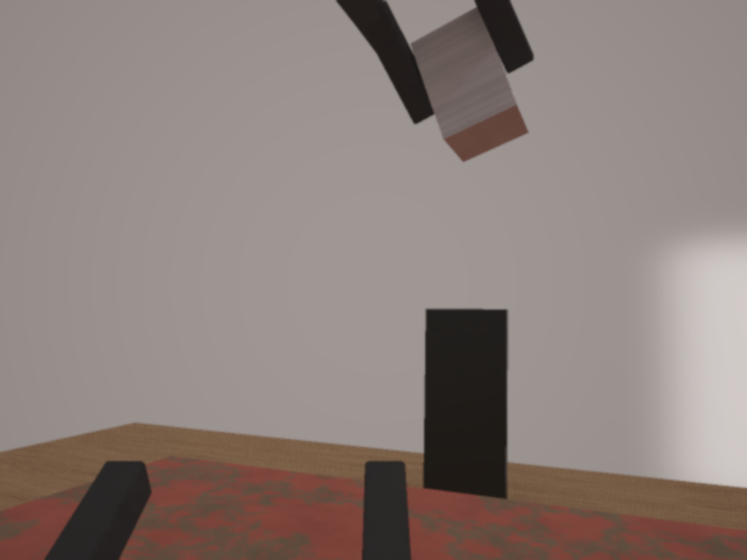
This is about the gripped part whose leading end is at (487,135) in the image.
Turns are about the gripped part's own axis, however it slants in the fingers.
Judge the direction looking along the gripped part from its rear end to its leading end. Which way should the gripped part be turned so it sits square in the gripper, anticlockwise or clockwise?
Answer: clockwise
